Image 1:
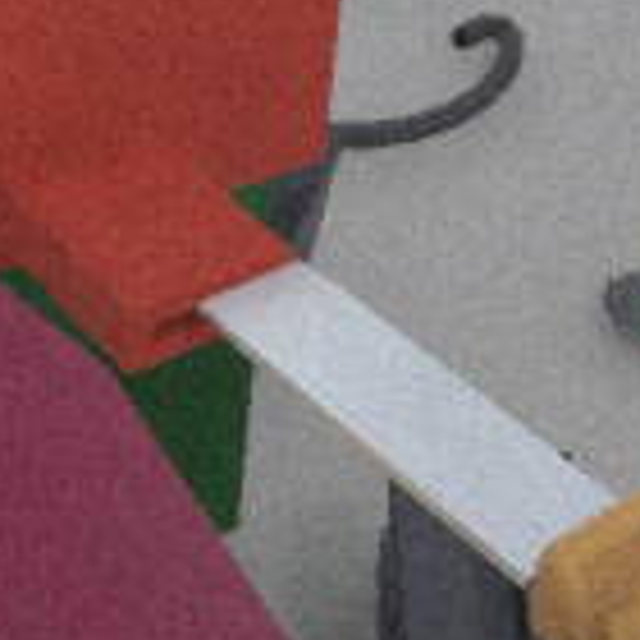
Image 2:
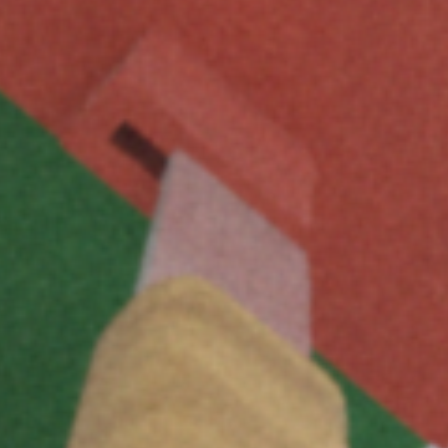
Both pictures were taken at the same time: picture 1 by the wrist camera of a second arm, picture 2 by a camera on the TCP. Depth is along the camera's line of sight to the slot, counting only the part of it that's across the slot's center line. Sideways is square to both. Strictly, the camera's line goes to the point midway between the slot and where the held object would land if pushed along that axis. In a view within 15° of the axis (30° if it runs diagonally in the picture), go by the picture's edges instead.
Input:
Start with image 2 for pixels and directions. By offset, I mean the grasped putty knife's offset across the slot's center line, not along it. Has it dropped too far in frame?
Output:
Yes

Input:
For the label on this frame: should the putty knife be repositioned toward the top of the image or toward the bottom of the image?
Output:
Top

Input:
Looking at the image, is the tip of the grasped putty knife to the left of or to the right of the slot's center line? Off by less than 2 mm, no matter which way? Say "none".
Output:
Right

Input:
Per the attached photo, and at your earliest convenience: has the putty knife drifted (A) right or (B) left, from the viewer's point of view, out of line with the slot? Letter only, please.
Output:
A

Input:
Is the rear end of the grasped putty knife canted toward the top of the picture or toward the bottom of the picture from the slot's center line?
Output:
Down

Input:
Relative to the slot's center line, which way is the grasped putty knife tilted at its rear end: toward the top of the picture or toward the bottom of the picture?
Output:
Down

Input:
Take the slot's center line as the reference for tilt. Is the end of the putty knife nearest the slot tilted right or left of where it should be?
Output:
left
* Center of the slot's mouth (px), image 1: [212, 310]
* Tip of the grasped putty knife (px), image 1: [249, 284]
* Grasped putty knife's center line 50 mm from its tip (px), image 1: [543, 519]
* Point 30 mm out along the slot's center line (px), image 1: [365, 452]
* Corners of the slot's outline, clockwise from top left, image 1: [152, 324], [270, 278], [268, 296], [151, 343]
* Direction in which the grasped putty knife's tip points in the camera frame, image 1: [-0.67, -0.39, 0.63]
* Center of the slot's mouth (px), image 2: [185, 187]
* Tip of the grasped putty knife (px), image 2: [239, 203]
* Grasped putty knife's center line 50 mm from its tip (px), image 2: [223, 359]
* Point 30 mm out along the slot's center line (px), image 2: [155, 258]
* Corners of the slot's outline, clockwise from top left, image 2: [124, 118], [262, 234], [245, 254], [106, 139]
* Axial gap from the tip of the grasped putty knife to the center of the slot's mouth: 0.6 mm
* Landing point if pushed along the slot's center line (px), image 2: [239, 202]
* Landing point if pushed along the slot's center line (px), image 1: [246, 281]

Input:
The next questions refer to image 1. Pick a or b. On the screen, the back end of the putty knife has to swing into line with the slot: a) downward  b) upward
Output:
a

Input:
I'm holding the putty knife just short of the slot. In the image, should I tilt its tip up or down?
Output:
Up

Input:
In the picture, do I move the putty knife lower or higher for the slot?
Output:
Move it lower in the picture.

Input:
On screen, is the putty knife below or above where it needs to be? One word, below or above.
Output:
above
